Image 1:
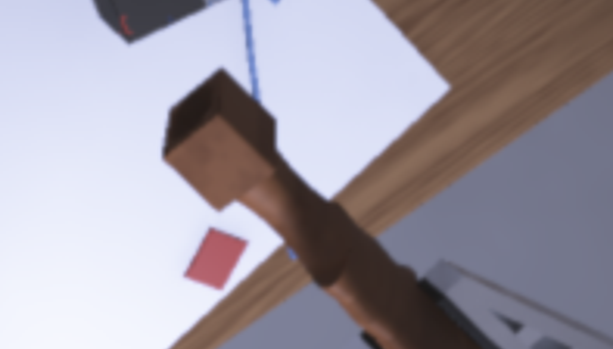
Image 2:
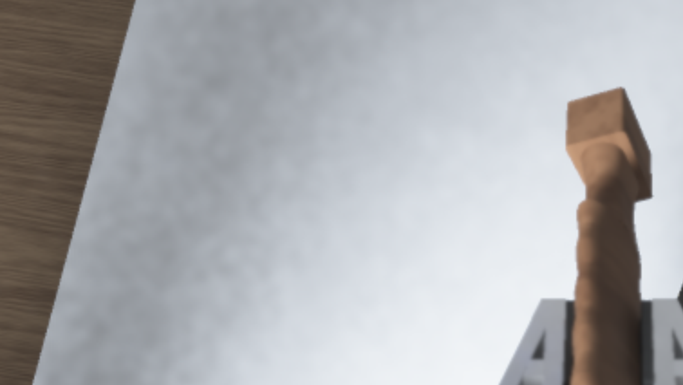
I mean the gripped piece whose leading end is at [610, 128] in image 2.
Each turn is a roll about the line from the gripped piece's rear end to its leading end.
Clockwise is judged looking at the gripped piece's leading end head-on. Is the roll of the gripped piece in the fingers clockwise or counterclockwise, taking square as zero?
clockwise
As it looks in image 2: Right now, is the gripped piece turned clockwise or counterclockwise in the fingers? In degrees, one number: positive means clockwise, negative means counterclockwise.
-19
